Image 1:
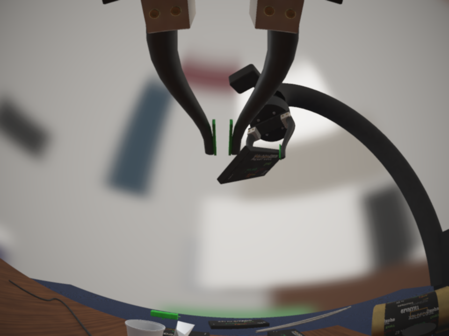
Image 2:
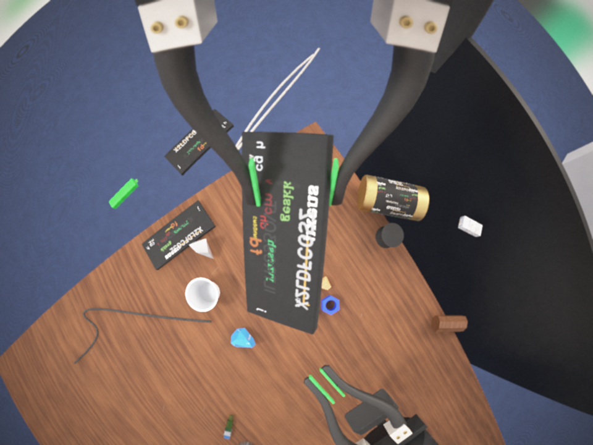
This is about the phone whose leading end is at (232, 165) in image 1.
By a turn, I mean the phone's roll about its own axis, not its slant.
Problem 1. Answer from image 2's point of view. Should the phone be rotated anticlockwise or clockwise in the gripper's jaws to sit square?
anticlockwise
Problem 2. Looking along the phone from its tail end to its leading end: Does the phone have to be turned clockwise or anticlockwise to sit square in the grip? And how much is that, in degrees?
26° anticlockwise
